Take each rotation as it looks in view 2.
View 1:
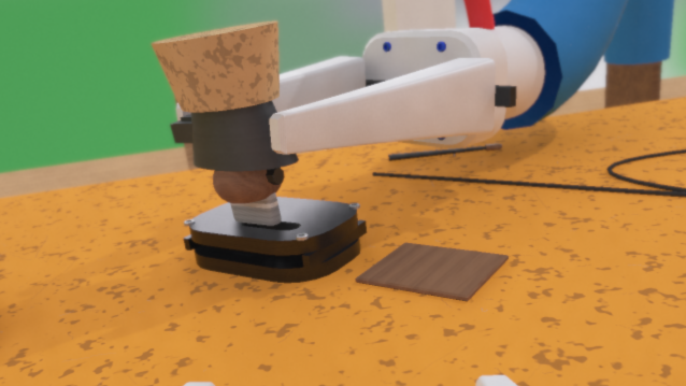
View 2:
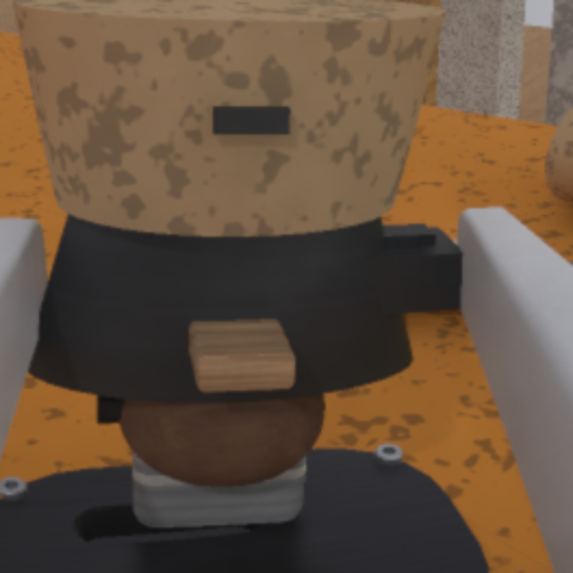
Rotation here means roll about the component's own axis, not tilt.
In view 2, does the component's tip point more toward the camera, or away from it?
Away

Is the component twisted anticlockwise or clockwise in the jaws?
Anticlockwise
